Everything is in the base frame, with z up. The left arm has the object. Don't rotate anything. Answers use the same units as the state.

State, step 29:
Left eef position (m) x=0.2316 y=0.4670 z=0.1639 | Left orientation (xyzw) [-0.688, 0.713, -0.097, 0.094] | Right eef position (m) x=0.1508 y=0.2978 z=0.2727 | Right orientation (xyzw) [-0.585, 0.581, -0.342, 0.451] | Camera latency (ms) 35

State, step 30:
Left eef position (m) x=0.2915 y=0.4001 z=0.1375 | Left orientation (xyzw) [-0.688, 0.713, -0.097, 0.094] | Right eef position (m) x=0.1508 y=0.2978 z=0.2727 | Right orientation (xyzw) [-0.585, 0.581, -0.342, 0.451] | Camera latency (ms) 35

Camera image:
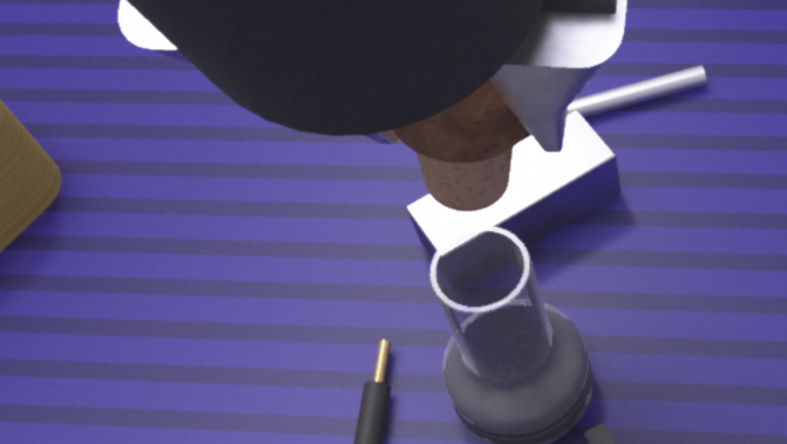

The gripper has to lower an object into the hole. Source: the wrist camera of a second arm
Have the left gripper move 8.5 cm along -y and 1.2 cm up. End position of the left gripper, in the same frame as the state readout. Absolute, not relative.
x=0.2915 y=0.3151 z=0.1495

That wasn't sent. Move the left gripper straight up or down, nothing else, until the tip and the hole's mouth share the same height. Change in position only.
x=0.0000 y=0.0000 z=-0.0399
